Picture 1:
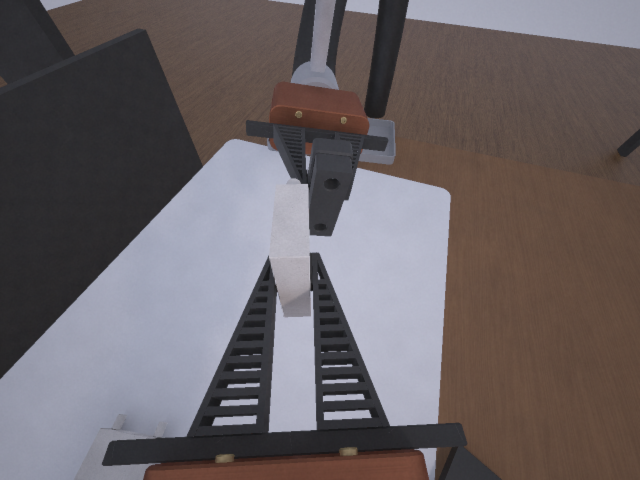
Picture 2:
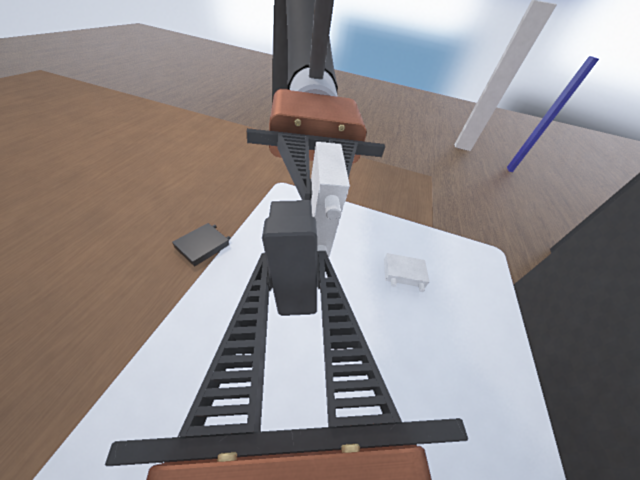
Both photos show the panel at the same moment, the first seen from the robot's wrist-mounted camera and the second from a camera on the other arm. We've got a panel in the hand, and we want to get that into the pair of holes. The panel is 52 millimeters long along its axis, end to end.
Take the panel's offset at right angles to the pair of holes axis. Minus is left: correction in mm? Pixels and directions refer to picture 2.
-17.0 mm

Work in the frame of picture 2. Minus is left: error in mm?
17.0 mm

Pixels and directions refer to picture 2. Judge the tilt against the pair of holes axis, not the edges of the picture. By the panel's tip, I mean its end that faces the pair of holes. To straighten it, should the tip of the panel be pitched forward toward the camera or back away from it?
The tip should be pitched forward toward the camera.

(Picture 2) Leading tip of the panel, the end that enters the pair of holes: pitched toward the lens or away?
Away

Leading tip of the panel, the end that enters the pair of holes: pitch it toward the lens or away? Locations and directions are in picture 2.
Toward the lens
